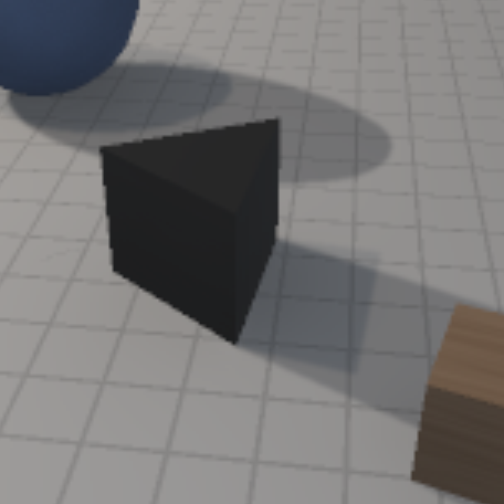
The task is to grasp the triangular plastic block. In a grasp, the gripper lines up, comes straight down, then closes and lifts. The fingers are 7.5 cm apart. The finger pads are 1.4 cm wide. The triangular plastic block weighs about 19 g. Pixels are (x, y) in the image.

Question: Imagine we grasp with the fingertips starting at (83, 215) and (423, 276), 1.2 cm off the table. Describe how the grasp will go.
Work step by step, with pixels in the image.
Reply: Way in: clear.
The fingers overlap it by 2.0 cm from their tips.
Width at the pads: 3.3 cm
Once gripped, the pads press on it head-on.
Weight: about 19 g
Center of mass: (207, 222), 0.6 cm horizontally from the middle of where it's gripped
The pads can hold that.
Answer: It's held firmly, and lifts cleanly.
